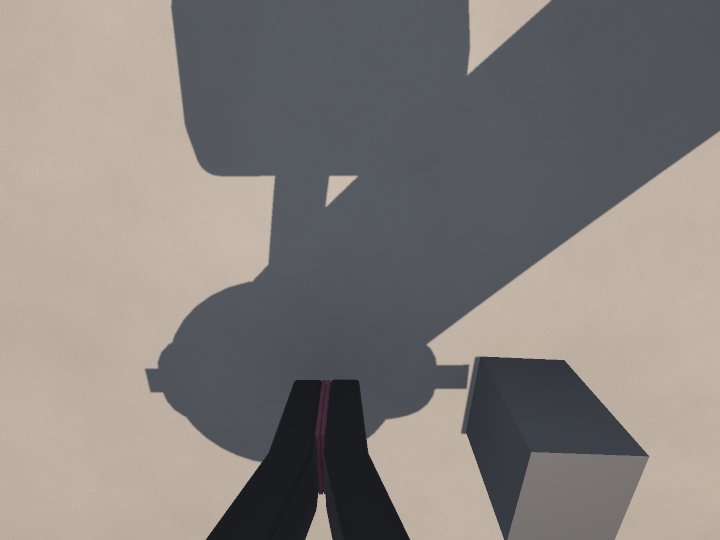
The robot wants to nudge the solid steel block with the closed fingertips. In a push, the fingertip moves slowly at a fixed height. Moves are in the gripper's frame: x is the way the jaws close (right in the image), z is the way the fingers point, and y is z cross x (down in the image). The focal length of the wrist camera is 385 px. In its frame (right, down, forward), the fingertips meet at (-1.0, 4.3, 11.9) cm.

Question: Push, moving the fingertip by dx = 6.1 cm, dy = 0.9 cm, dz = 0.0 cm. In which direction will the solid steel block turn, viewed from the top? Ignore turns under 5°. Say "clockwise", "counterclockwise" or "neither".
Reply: neither

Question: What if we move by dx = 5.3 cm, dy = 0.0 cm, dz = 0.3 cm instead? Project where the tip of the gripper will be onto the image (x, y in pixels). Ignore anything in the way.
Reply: (497, 399)

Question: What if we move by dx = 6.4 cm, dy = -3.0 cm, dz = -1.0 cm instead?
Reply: (567, 337)

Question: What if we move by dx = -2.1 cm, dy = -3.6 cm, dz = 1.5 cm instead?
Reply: (261, 282)

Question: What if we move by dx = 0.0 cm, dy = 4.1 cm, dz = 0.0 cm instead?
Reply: (332, 503)
